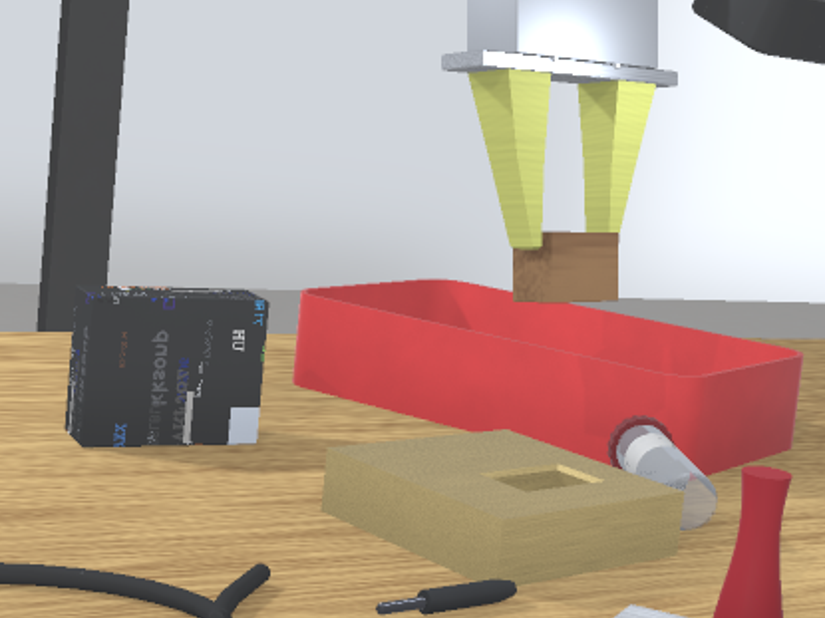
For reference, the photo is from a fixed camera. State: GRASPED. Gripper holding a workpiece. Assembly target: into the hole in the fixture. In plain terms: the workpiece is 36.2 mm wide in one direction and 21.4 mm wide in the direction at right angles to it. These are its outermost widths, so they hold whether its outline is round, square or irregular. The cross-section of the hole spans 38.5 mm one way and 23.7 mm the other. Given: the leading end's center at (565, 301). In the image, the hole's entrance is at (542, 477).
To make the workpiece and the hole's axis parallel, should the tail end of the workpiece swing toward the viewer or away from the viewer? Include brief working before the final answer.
If it were straight, the workpiece would be seen about 82° from end-on
It's seen about 88° from end-on
Its tail end leans 88 - 82 = 6° away from the viewer, so its leading end points toward the viewer
=> toward
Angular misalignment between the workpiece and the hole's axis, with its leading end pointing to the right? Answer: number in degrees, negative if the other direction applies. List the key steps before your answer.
Leading end at (565, 301)
20 mm back along its center line: (566, 249)
If it were straight, that would be at (571, 250)
The difference has a component of 5.6 px to the left
At about 2.6 px/mm, that's 5.6 / 2.6 = 2.2 mm
Its tail end leans asin(2.2 / 20) = 6° that way, so its leading end points to the right
=> 6
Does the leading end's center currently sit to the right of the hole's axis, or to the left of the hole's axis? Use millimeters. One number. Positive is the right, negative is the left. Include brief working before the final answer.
Leading end at (565, 301), hole at (542, 477)
Gap along the axis ≈ 70.2 mm
Pushed straight in, it lands at (546, 478)
Its miss has a component of 3.6 px to the right
Scale that way ≈ 2.56 px/mm
Offset = 3.6 / 2.56 = 1.4 mm
=> 1.4
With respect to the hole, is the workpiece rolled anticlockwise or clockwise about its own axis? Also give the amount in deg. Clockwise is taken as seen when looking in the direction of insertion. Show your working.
Across its leading end, its midline runs from (531, 302) to (598, 300)
Matched to the hole, that would run from (531, 302) to (598, 300)
So it's rolled about 0°
=> 0 degrees
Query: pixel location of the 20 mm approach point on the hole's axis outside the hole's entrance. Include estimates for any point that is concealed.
(548, 427)
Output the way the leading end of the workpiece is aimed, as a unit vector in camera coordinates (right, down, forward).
[0.00, 1.00, 0.00]
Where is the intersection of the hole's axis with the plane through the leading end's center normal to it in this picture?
(562, 300)
